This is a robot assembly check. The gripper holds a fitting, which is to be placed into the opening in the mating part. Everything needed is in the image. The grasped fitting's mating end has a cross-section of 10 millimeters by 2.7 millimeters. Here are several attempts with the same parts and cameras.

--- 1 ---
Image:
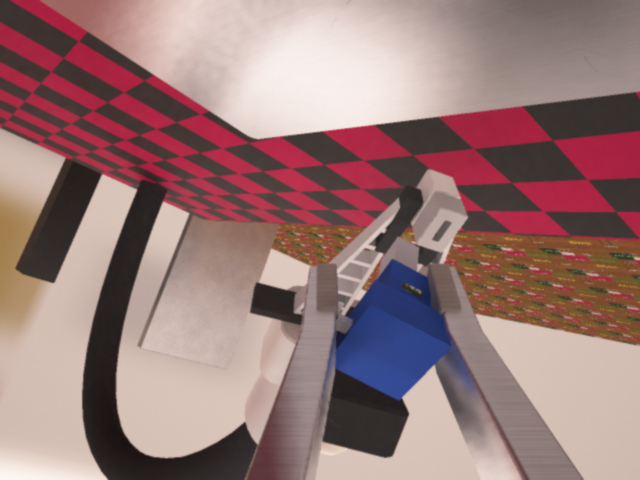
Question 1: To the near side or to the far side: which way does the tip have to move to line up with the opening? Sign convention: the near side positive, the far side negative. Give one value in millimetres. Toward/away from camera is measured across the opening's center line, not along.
-5.8

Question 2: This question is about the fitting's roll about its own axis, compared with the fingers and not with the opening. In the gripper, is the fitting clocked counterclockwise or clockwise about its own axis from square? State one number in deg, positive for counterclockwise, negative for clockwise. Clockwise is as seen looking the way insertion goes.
-25

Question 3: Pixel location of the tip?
[401, 239]

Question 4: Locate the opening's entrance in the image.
[441, 231]

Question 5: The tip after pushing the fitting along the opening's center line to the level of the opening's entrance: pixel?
[399, 229]

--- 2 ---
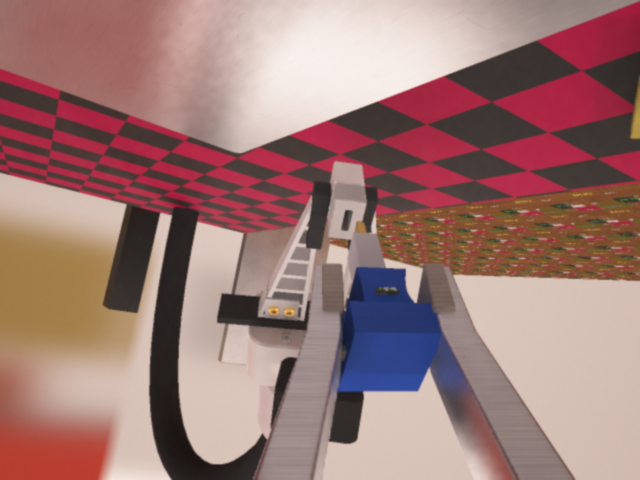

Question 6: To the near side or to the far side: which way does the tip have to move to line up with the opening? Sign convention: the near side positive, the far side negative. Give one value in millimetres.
-4.2

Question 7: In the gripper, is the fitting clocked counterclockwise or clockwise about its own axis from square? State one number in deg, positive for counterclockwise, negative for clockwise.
-8

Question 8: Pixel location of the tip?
[357, 228]

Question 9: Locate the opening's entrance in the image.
[346, 220]

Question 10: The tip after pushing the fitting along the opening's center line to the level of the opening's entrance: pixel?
[355, 211]

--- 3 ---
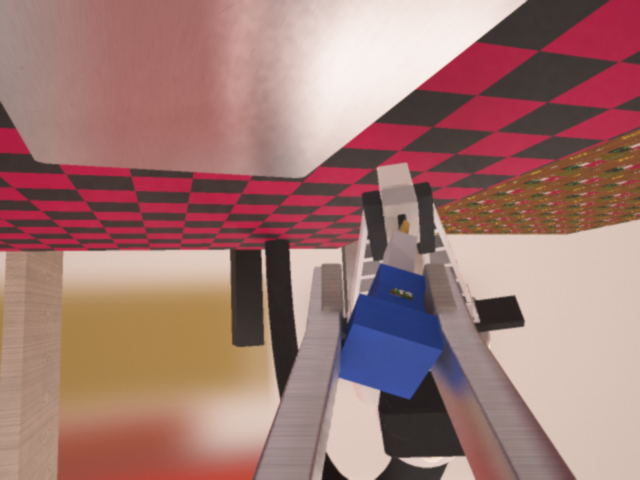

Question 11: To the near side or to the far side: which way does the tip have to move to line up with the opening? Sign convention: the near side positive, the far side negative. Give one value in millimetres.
0.1

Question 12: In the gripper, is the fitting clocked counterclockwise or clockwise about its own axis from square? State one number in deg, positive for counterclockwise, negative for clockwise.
-11

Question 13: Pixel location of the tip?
[402, 227]

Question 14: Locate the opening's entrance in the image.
[402, 225]

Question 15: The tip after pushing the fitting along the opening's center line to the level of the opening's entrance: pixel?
[402, 225]

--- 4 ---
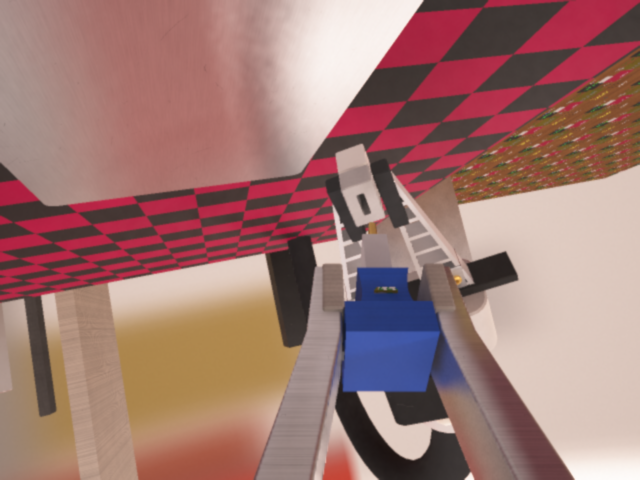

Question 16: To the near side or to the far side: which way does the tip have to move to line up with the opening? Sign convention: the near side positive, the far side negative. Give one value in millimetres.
3.6

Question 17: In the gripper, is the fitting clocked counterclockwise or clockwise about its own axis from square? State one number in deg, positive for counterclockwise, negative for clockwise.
0

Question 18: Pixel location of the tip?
[370, 229]

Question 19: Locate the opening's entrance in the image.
[363, 204]

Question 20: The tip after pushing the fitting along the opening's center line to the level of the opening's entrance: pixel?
[366, 211]

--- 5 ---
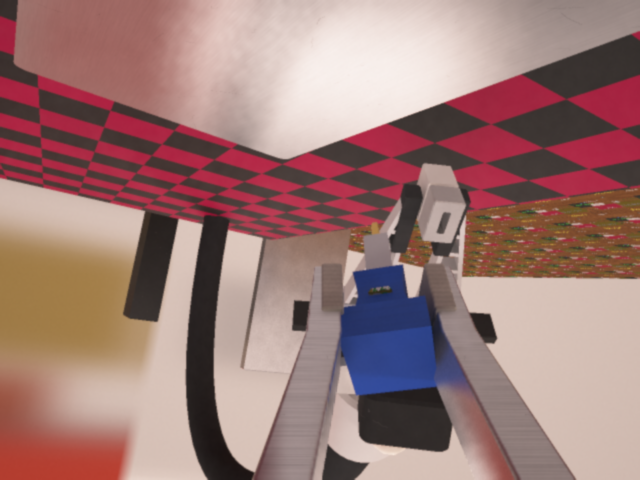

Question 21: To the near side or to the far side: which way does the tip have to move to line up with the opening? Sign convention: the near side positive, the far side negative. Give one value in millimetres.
-9.7

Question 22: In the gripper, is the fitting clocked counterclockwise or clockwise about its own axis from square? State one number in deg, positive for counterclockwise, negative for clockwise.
13

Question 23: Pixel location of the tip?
[375, 229]

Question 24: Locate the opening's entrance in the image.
[443, 223]

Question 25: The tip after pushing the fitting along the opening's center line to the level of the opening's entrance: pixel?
[374, 218]

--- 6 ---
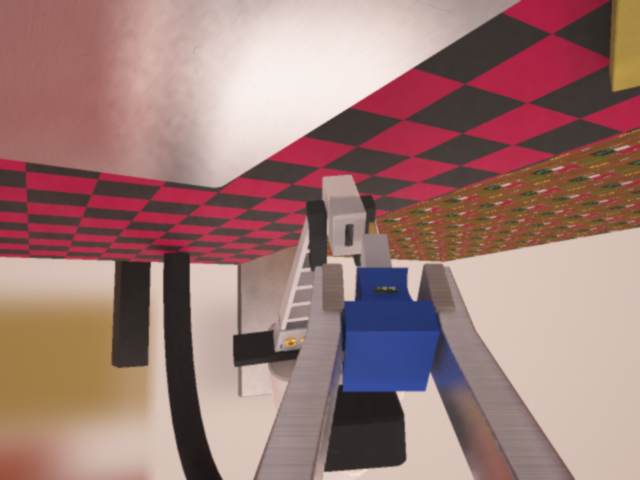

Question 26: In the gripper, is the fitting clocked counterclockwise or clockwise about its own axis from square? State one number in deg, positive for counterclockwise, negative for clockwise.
0

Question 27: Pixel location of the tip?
[370, 229]

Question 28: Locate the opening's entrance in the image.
[349, 235]

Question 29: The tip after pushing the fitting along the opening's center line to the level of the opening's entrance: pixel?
[370, 229]

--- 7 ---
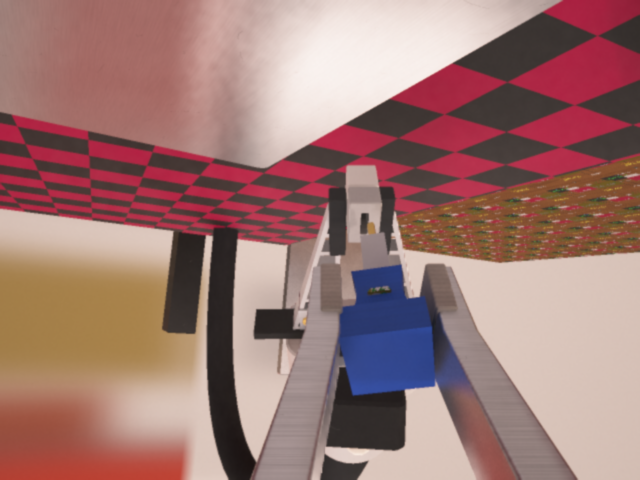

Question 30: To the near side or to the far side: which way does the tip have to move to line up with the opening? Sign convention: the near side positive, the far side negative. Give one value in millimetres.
-2.3

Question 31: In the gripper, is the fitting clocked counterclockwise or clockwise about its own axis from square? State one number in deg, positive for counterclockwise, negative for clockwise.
11

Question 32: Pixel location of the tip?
[371, 229]

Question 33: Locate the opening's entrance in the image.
[364, 223]

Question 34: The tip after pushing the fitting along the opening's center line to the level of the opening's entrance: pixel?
[370, 218]

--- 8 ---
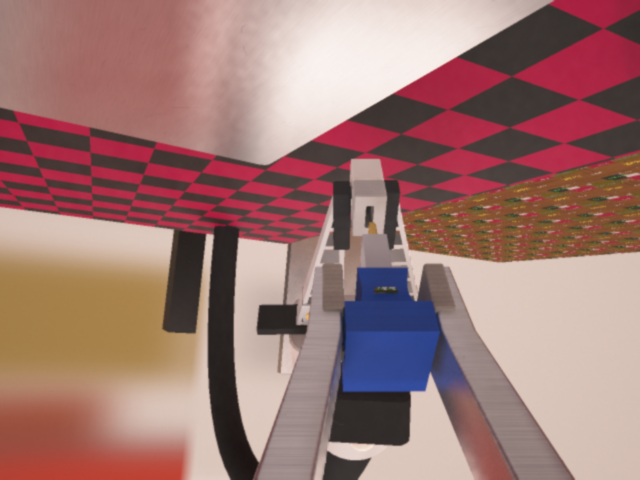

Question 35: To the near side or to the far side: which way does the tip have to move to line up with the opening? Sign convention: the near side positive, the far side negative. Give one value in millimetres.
0.0

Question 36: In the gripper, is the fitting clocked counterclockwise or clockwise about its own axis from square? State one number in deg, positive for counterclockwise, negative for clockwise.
0

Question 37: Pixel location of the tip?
[370, 229]

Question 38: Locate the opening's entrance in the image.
[369, 217]

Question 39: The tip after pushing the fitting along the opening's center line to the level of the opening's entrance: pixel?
[369, 217]
